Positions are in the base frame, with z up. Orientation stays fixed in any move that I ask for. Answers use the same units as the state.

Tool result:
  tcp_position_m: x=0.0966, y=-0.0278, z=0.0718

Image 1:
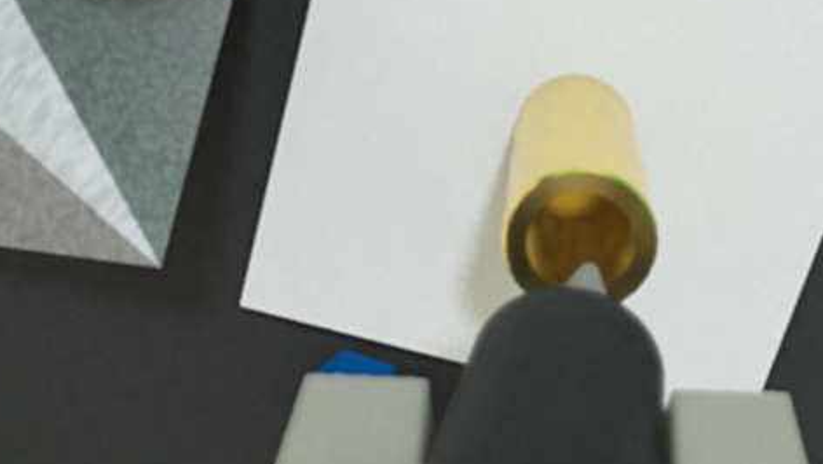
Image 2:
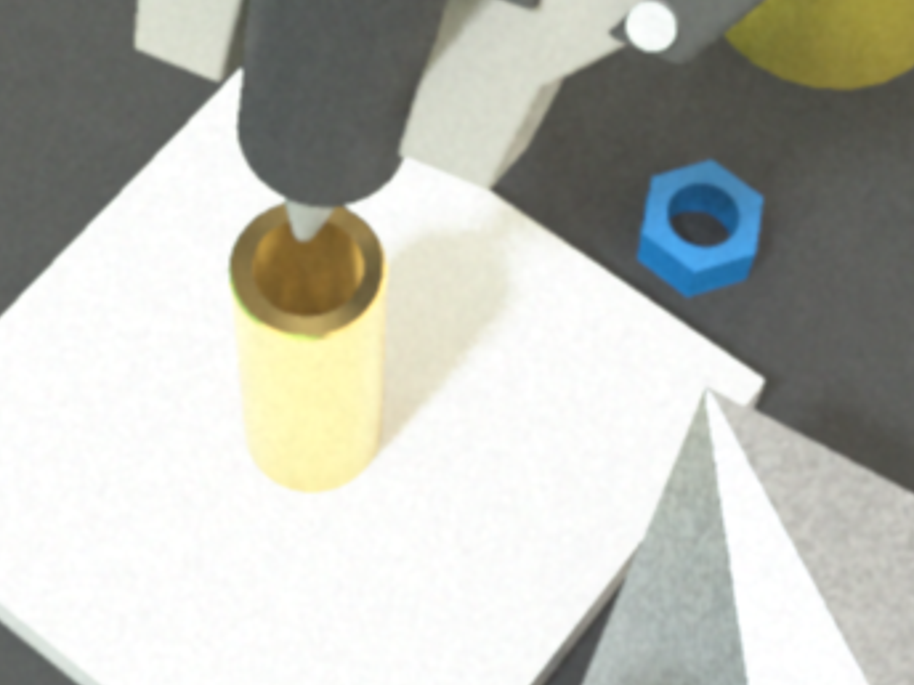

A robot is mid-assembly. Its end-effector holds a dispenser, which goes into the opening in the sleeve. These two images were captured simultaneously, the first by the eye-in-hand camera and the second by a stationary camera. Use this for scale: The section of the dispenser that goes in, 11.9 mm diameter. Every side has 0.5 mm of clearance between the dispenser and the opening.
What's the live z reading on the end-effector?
0.0718
